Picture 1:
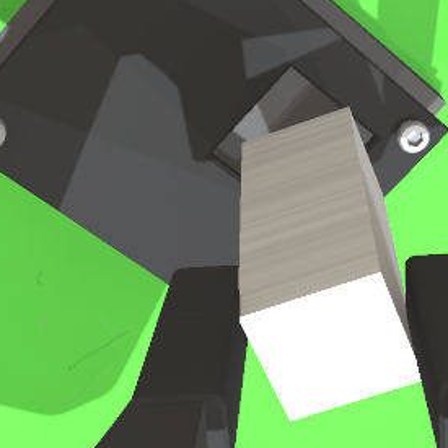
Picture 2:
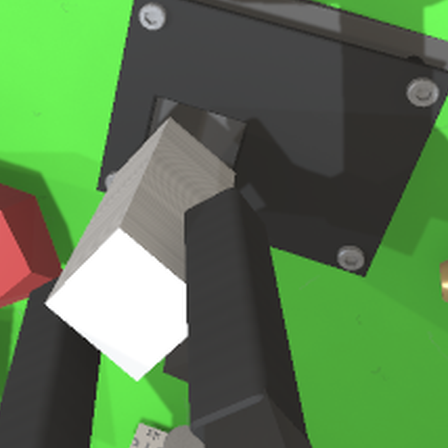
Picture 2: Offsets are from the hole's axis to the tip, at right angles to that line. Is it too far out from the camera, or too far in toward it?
Too far out from the camera, 1.2 mm.

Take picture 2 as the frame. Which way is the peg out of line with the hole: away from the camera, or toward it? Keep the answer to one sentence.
It is out of line away from the camera.

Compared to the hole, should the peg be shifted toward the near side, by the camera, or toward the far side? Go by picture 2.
Toward the near side, 1.2 mm.

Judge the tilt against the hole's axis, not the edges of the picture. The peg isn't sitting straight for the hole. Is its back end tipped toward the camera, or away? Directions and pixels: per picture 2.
Toward

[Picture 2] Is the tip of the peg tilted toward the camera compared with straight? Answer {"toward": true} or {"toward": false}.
{"toward": false}

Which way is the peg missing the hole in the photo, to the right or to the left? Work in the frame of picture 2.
It's missing it to the left.

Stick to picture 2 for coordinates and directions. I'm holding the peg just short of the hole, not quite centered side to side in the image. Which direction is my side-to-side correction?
Rightward.

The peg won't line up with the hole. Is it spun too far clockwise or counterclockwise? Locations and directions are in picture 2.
It's spun 26° too far clockwise.

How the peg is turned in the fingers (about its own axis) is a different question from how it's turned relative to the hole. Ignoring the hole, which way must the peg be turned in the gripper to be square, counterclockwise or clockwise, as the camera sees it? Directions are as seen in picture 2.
It must be turned clockwise in the gripper.

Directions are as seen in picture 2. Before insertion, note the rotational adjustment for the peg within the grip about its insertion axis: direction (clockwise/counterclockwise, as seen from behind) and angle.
Clockwise, 17°
